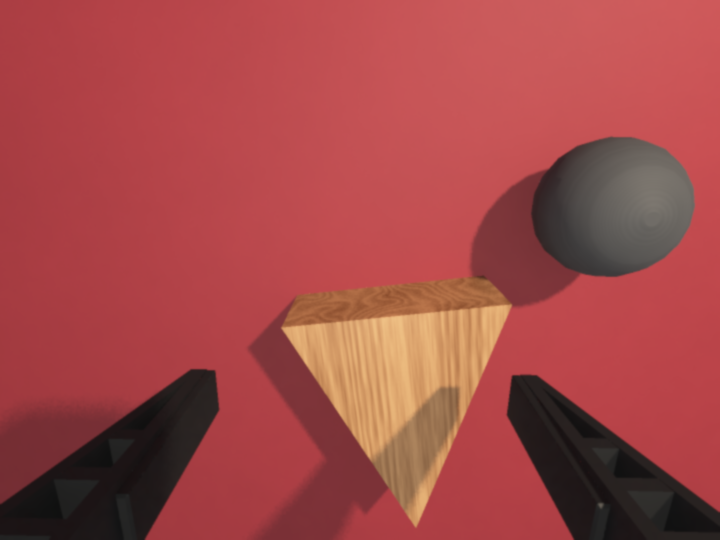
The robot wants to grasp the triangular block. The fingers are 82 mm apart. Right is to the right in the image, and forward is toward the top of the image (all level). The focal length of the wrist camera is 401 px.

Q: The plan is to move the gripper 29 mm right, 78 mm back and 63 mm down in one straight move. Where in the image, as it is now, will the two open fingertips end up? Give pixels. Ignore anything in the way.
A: (338, 458) and (508, 461)

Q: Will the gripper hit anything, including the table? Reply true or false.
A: true
